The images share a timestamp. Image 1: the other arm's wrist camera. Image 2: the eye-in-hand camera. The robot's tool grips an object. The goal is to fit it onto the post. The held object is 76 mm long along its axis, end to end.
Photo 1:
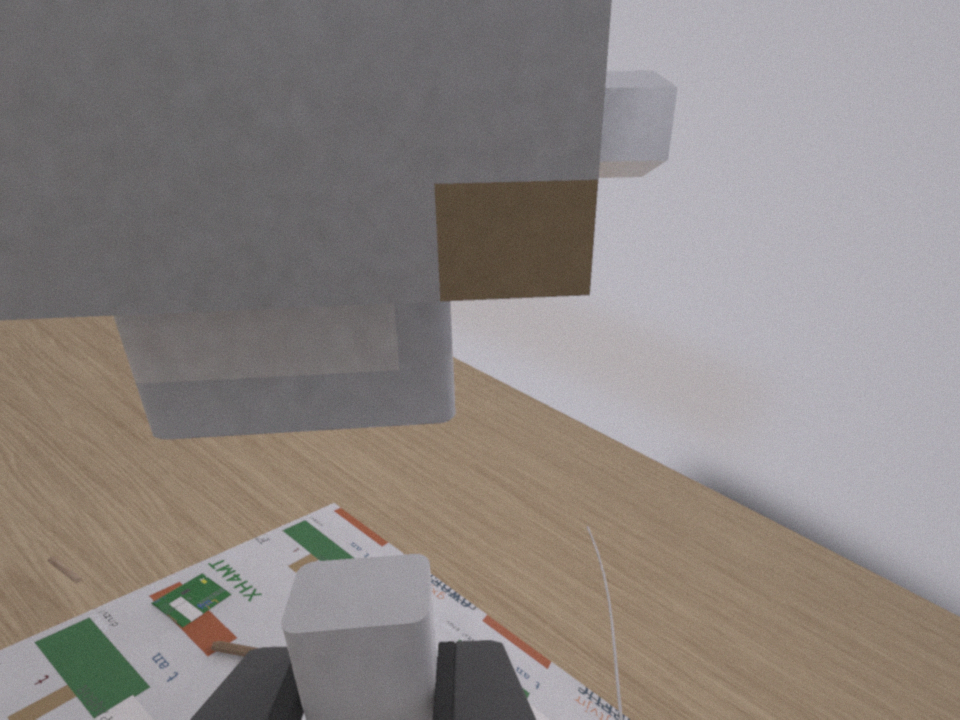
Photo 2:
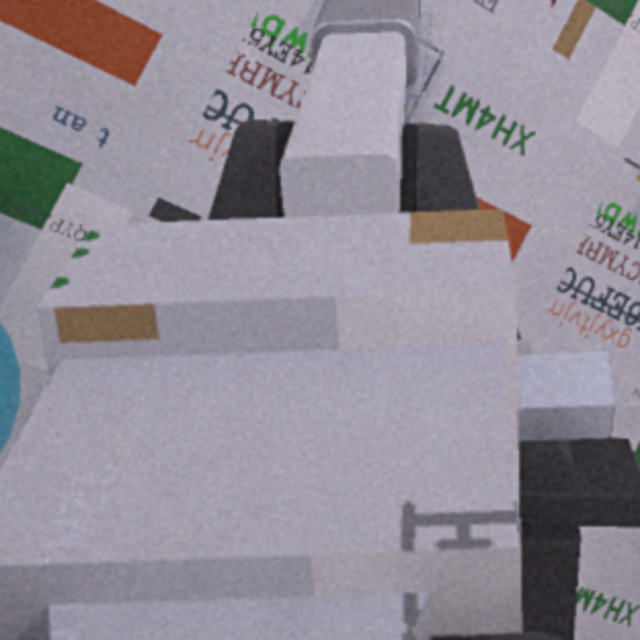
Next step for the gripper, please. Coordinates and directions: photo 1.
It's lined up and straight, so guide it straight on.
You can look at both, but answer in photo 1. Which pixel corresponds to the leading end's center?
(326, 383)
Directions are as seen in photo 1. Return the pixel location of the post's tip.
(360, 590)
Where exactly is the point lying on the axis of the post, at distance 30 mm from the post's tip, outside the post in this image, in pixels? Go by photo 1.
(323, 354)
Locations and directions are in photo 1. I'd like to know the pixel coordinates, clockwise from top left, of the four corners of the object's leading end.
(230, 353), (449, 342), (456, 424), (147, 442)
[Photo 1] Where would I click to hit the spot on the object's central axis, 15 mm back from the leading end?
(300, 221)
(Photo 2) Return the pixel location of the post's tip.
(339, 188)
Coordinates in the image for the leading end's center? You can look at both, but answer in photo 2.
(320, 286)
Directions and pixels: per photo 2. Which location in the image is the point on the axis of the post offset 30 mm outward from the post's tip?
(319, 300)
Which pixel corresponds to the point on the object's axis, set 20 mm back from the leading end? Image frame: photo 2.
(300, 391)
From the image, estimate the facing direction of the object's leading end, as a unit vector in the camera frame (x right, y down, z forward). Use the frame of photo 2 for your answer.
[0.00, -0.33, 0.94]
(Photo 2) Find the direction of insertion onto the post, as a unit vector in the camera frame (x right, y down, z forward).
[-0.01, -0.33, 0.94]
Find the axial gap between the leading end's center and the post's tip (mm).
27.0
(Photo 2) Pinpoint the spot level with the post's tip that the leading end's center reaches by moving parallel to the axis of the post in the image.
(339, 188)
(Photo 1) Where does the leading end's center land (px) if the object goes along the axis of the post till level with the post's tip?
(359, 590)
